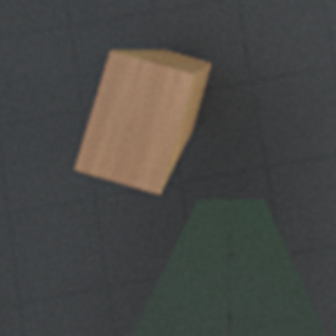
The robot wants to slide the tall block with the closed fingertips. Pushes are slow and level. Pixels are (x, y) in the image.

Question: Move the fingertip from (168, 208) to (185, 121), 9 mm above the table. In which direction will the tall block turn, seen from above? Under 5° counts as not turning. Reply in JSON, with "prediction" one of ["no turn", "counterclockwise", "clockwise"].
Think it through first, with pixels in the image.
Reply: In the image, it goes mostly up.
The center of mass is at (162, 101). Projected to the push's height, it's at (175, 91).
The push's line passes right of the center of mass.
Pushing up, right of the center of mass, turns it counterclockwise.
Answer: {"prediction": "counterclockwise"}
